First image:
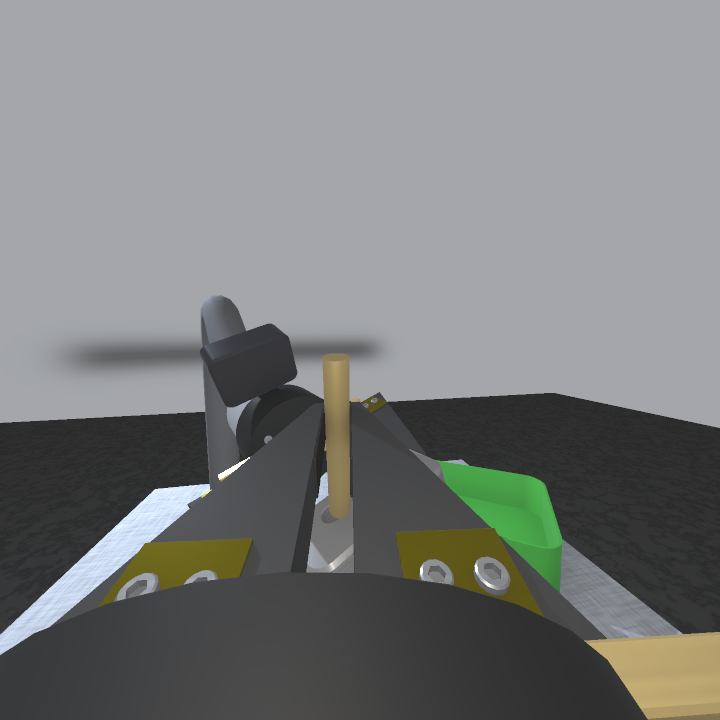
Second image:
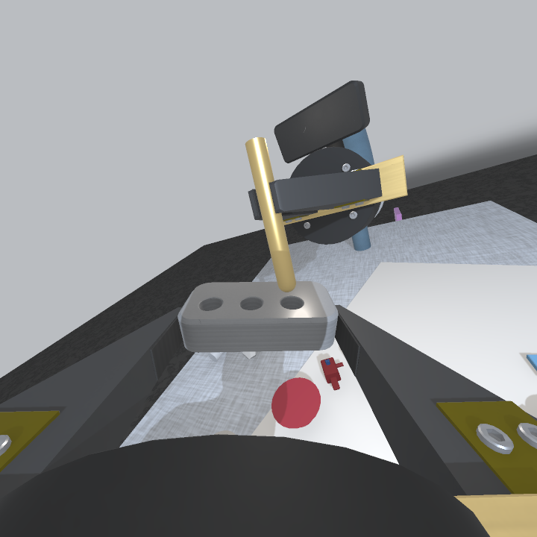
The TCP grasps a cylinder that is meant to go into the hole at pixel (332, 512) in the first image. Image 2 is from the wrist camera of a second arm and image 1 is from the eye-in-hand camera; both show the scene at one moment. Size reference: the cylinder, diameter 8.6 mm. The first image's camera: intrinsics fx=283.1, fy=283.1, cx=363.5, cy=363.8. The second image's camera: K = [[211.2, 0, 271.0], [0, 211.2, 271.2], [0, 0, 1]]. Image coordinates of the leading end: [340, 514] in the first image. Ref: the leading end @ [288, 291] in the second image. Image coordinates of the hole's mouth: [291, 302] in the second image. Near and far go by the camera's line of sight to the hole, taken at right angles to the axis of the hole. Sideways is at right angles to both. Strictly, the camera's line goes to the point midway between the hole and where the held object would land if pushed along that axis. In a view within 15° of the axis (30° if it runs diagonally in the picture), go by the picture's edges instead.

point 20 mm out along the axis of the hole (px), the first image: [315, 472]
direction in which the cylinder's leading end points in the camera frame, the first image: [0.00, 0.95, 0.32]
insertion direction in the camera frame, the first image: [0.31, 0.92, 0.24]
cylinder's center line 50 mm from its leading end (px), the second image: [263, 180]
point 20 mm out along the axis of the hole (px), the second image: [293, 260]
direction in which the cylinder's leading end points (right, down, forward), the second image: [0.23, 0.96, 0.19]
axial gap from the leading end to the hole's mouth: 1.9 mm
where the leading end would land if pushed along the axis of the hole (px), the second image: [288, 295]
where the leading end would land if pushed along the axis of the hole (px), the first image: [341, 518]

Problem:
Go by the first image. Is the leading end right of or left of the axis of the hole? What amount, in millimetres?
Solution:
right, 2.3 mm

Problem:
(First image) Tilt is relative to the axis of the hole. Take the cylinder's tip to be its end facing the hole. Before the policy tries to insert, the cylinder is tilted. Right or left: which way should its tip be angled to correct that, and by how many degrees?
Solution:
Right, 15 degrees

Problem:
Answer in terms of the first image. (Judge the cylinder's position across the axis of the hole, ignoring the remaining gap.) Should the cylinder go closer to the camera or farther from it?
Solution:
Farther

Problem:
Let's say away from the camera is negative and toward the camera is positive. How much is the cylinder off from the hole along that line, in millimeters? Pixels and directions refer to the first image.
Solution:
+5.8 mm

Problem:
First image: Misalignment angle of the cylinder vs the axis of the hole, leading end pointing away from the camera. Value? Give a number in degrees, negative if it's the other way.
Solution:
11
